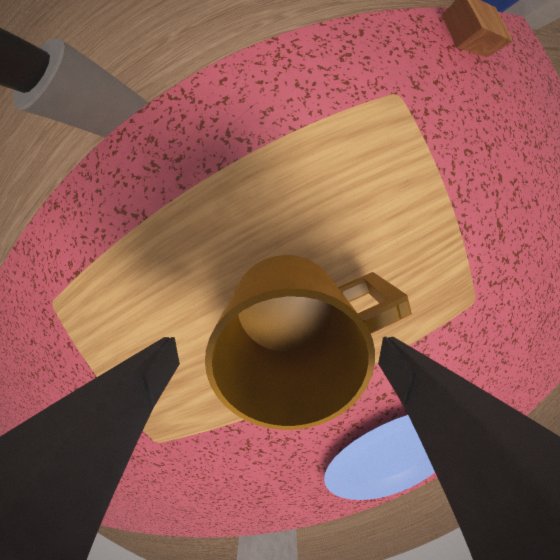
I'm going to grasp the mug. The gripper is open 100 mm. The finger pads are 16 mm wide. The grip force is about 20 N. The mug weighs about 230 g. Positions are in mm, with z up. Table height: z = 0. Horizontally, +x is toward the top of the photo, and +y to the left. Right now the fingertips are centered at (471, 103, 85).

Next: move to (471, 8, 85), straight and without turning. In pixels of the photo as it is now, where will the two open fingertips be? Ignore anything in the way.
(370, 351) and (505, 334)

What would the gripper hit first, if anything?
The mug

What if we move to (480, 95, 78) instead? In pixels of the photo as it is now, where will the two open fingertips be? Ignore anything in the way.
(193, 328) and (390, 327)

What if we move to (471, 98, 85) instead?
(186, 351) and (388, 349)

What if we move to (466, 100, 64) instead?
(196, 340) and (370, 339)

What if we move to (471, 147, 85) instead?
(107, 343) and (291, 354)

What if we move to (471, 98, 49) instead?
(205, 322) and (367, 321)

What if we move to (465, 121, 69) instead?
(160, 343) and (337, 346)

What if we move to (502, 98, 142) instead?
(106, 352) and (478, 347)

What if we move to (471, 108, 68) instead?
(179, 334) and (360, 335)
